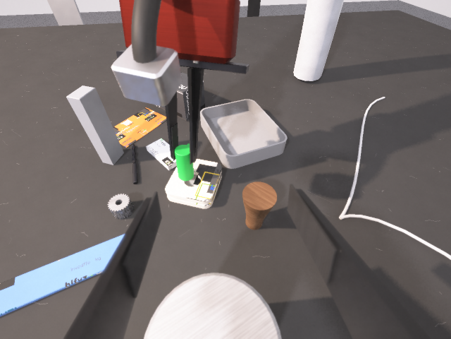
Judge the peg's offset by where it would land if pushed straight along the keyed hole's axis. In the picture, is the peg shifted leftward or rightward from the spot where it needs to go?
It's shifted leftward.
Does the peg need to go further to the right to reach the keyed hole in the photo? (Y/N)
Y
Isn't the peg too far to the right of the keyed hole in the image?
No
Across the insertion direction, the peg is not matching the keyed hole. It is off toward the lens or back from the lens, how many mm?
Back from the lens, 6.4 mm.
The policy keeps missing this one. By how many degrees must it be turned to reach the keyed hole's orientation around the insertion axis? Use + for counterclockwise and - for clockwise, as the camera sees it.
15°
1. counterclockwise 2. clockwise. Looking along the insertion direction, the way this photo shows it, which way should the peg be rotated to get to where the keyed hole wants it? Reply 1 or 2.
1
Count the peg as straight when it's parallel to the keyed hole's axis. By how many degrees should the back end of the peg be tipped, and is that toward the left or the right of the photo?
3°, toward the left.
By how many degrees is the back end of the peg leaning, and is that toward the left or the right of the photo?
3°, toward the right.
